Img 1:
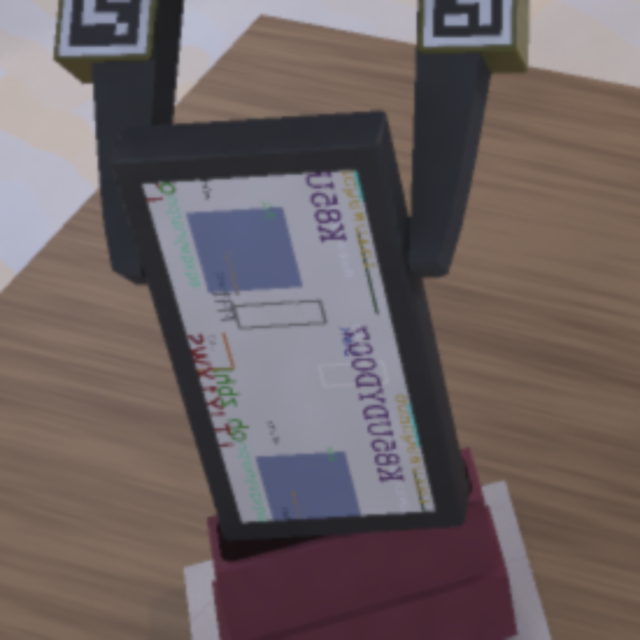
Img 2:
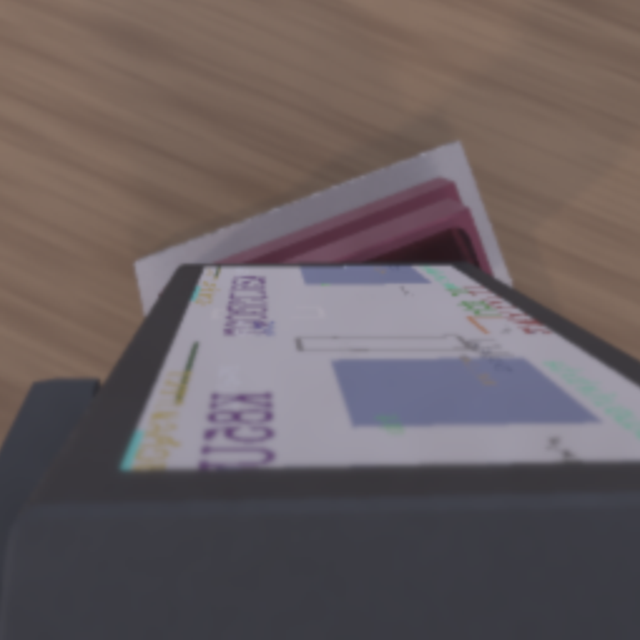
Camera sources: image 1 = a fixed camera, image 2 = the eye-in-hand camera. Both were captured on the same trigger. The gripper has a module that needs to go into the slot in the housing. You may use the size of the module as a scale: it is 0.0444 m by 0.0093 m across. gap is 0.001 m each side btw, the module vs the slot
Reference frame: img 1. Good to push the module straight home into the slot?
Not yet. Tilt the module's tail end 2.2° right, pivoting on its tip. Roll it 18.0° counterclockwise, as seen from its tail end. Shift the module 3.0 mm to the far side. Then slide it straight in.
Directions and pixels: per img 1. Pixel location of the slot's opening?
(345,507)
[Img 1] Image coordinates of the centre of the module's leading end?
(347,515)
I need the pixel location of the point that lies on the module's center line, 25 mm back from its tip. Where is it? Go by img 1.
(322,418)
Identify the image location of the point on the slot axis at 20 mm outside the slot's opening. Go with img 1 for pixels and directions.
(329,429)
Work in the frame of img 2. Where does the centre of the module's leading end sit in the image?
(326,299)
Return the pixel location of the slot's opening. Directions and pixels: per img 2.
(332,321)
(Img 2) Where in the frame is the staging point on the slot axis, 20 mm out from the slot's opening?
(340,356)
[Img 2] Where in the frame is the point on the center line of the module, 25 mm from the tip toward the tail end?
(342,336)
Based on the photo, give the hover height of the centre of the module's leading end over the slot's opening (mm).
1.0
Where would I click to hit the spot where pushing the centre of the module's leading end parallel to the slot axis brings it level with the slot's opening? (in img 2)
(325,298)
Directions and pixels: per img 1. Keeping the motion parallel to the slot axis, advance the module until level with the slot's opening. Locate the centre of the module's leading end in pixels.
(348,519)
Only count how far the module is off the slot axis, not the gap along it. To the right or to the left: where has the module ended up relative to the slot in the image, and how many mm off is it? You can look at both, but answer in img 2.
To the left, 1.0 mm
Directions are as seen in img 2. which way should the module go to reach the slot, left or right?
right
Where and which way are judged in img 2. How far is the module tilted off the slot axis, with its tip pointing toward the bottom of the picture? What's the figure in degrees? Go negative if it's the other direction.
0.8
